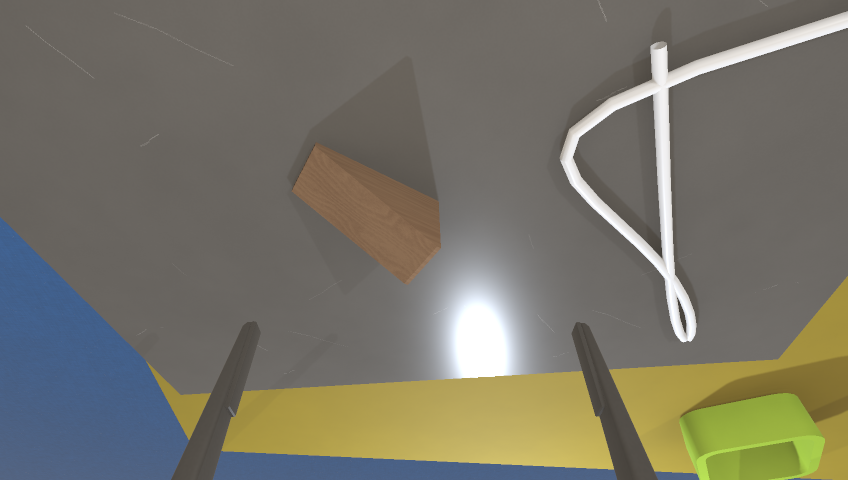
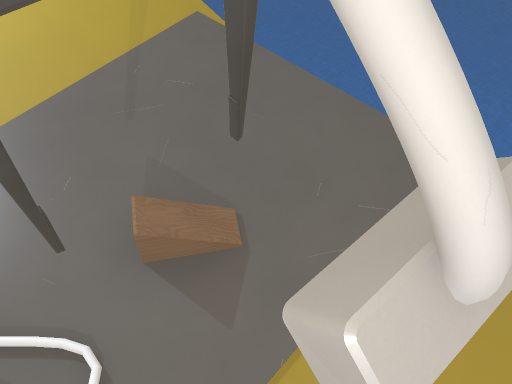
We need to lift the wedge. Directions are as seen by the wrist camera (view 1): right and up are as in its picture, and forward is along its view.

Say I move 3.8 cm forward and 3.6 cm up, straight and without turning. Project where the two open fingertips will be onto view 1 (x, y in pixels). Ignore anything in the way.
(293, 216) and (540, 218)

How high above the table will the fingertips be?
3.6 cm

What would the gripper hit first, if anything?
Nothing
